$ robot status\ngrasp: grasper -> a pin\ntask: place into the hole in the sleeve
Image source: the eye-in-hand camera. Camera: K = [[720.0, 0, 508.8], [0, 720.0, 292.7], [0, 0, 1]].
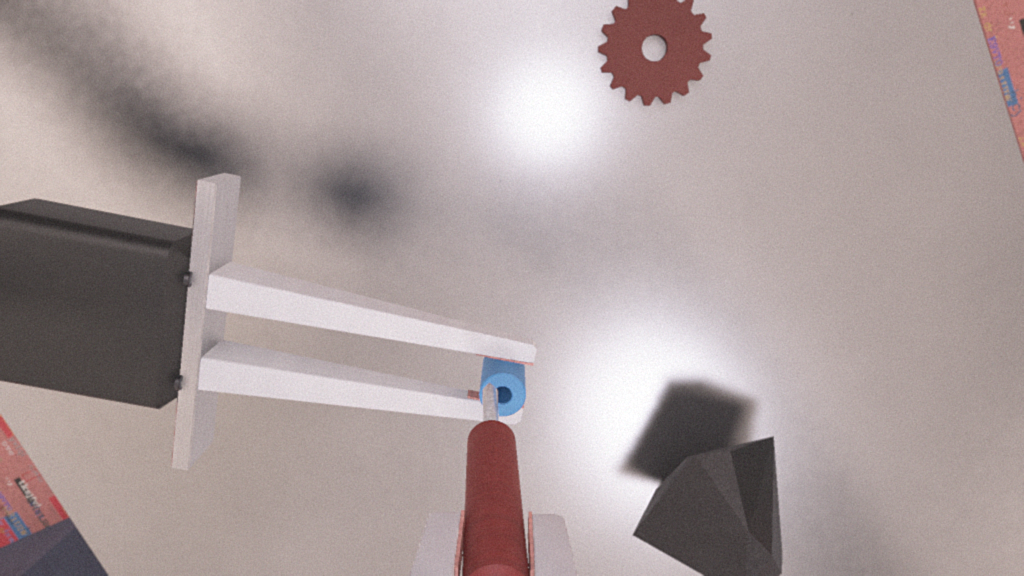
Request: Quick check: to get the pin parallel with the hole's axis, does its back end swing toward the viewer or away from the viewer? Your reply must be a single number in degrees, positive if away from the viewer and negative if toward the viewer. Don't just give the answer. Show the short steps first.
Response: If it were straight, the pin would be seen about 22° from end-on
It's seen about 22° from end-on
Its back end leans 22 - 22 = 0°
Answer: 0
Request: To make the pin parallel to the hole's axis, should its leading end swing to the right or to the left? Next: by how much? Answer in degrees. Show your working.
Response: Leading end at x=489, y=383
50 mm back along its center line: x=492, y=463
If it were straight, that would be at x=483, y=462
The difference has a component of 8.8 px to the right
At about 4.18 px/mm, that's 8.8 / 4.18 = 2.1 mm
Its back end leans asin(2.1 / 50) = 2° that way, so its leading end points to the left
Answer: 2° right
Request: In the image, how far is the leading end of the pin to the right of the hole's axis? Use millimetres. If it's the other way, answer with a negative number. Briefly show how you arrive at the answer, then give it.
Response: Leading end at x=489, y=383, hole at x=502, y=395
Gap along the axis ≈ 2.0 mm
Pushed straight in, it lands at x=489, y=380
Its miss has a component of 13.5 px to the left
Scale that way ≈ 3.23 px/mm
Offset = 13.5 / 3.23 = 4.2 mm
Answer: -4.2
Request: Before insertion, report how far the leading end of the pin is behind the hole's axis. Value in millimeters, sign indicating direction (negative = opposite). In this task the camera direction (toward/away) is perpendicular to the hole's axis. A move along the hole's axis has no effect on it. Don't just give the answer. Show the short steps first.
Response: Leading end at x=489, y=383, hole at x=502, y=395
Gap along the axis ≈ 2.0 mm
Pushed straight in, it lands at x=489, y=380
Its miss has a component of 13.8 px toward the viewer
Scale that way ≈ 3.01 px/mm
Offset = 13.8 / 3.01 = 4.6 mm
Answer: -4.6
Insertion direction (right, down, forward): [0.00, -0.26, 0.97]
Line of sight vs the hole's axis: 23°
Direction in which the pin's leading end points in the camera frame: [-0.04, -0.26, 0.96]
